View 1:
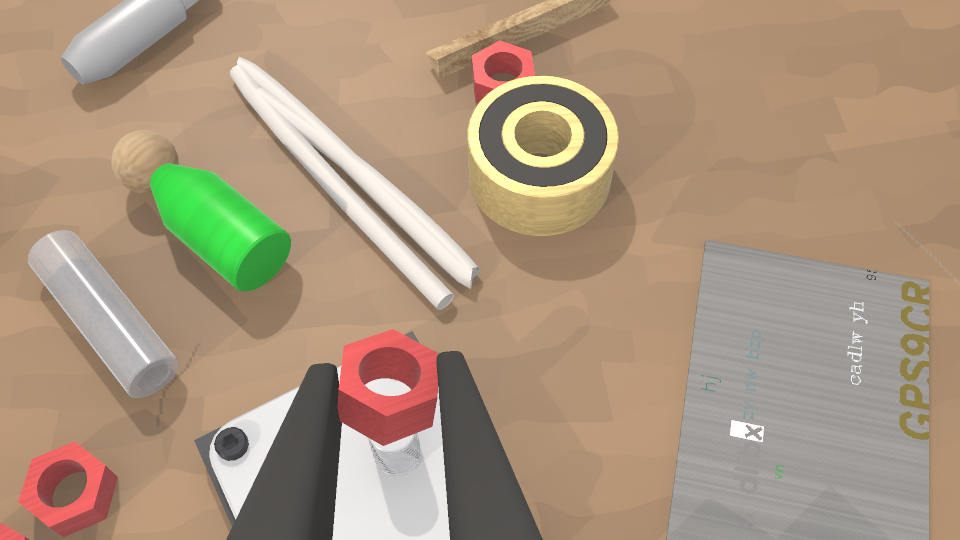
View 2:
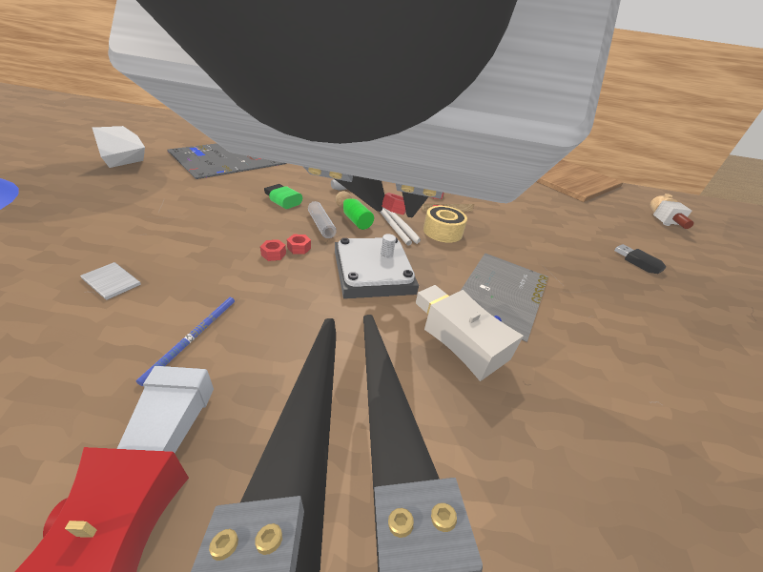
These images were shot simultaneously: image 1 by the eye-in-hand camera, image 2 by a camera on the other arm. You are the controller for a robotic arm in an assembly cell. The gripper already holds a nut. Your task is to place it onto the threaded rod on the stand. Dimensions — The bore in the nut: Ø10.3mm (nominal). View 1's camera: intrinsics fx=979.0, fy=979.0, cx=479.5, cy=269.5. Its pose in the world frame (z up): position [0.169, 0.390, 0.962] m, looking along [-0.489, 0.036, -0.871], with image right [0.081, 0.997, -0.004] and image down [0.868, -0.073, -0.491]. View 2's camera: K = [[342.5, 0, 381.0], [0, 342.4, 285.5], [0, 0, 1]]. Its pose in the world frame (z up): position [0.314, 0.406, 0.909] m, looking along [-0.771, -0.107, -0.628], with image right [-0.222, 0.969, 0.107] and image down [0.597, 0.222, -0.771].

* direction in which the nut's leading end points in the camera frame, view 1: [-0.14, 0.70, 0.70]
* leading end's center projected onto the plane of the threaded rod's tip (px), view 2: (389, 240)
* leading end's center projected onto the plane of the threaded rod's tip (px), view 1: (397, 448)
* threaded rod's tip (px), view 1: (391, 428)
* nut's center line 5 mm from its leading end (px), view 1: (388, 384)
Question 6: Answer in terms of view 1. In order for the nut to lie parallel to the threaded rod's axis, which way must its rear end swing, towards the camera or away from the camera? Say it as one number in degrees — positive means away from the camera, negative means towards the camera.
-13.1
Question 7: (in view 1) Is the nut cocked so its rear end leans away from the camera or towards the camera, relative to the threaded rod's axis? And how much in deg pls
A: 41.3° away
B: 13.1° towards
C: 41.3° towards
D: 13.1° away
D
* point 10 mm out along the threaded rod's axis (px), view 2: (391, 225)
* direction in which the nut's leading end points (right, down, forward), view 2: [-0.32, 0.85, 0.42]
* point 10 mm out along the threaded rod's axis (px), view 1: (386, 409)
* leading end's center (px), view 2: (393, 209)
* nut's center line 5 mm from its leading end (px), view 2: (396, 202)
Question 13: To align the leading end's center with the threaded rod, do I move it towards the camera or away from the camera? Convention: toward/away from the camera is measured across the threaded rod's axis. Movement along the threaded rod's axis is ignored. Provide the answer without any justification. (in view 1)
away
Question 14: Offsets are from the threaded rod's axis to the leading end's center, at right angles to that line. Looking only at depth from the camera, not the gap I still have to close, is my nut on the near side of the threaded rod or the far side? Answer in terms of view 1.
It's on the near side.
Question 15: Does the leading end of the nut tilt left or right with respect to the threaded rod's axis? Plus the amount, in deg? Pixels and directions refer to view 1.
left, 11.8°
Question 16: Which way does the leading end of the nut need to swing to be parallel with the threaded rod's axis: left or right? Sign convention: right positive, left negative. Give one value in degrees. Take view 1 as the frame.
11.8
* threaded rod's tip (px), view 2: (389, 237)
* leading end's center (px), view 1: (386, 402)
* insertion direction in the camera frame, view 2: [-0.11, 0.77, 0.63]
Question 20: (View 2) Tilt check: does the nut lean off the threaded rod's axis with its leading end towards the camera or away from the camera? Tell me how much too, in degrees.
towards, 13.7°
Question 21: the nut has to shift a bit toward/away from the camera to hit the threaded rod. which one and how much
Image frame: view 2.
away, 4.3 mm
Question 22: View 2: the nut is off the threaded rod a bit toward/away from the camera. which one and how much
toward, 4.3 mm
